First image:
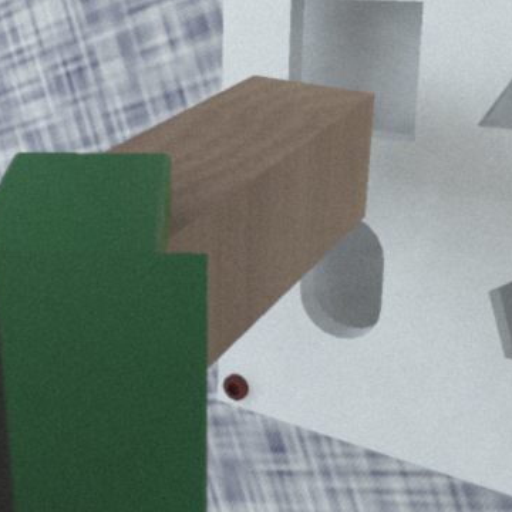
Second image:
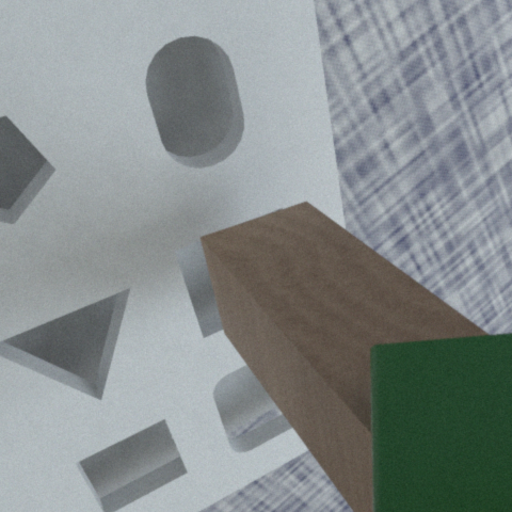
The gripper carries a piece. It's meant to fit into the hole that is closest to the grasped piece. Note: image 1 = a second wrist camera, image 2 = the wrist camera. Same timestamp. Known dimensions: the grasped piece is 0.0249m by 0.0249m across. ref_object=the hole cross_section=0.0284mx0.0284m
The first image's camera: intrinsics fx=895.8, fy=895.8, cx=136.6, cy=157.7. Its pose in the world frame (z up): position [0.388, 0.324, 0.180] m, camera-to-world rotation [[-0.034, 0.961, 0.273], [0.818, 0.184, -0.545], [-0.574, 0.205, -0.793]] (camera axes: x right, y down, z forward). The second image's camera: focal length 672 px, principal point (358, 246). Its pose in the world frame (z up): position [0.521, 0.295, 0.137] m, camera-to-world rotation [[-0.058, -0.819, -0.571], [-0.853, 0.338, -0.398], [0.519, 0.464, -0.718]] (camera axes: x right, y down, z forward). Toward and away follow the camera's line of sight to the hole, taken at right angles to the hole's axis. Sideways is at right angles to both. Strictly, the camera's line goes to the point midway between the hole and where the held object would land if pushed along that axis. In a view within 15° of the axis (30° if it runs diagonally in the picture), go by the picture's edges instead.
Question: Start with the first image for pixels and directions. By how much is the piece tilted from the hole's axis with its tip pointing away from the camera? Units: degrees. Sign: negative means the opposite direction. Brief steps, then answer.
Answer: Tip at (311, 143)
50 mm back along its center line: (176, 239)
If it were straight, that would be at (174, 205)
The difference has a component of 11.6 px farther from the camera
At about 5.21 px/mm, that's 11.6 / 5.21 = 2.2 mm
Its rear end leans asin(2.2 / 50) = 3° that way, so its tip points closer to the camera
Answer: -3
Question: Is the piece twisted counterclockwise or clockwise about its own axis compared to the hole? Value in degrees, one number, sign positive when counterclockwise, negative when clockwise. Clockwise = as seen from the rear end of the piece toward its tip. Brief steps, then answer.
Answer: Across its tip, its midline runs from (308, 195) to (314, 88)
Matched to the hole, that would run from (311, 195) to (310, 87)
So it's rolled about 3° clockwise
Answer: -3
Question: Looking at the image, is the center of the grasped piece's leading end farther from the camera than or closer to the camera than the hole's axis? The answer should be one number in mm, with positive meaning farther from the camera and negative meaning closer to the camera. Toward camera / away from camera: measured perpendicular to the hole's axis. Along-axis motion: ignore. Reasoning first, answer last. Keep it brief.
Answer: The first image: tip at (311, 143), hole at (350, 67)
The second image: tip at (263, 265), hole at (242, 274)
Let g be the gap along the axis, d the offset away from the first image's camera, and s the offset downward in the first image
s ≈ 11.3 mm
In the first image it looks 11.6 mm out along the axis: 0.39 g + 0.92 d - 0.07 s = 11.6
In the second image it looks 1.4 mm out along the axis: 0.63 g - 0.1 d - 0.77 s = 1.4
Solving: g = 17.0 mm, d = 6.3 mm
Answer: 6.3
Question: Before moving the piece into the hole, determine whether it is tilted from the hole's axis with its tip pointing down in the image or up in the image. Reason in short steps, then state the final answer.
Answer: Tip at (311, 143)
50 mm back along its center line: (176, 239)
If it were straight, that would be at (174, 205)
The difference has a component of 32.9 px down in the image
At about 6.5 px/mm, that's 32.9 / 6.5 = 5.1 mm
Its rear end leans asin(5.1 / 50) = 6° that way, so its tip points up in the image
Answer: Up
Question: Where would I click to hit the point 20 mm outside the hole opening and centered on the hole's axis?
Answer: (310, 80)
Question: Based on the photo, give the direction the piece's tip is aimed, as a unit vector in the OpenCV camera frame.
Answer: [0.57, -0.31, 0.76]
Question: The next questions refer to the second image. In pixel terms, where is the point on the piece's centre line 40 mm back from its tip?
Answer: (350, 354)
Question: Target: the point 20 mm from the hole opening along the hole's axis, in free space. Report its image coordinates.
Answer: (276, 316)
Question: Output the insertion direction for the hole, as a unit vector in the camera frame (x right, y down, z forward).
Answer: [-0.52, -0.46, 0.72]
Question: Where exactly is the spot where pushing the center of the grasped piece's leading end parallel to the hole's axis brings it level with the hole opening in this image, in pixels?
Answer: (234, 232)
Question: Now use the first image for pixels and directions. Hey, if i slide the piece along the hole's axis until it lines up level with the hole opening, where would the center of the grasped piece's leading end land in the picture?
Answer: (344, 127)
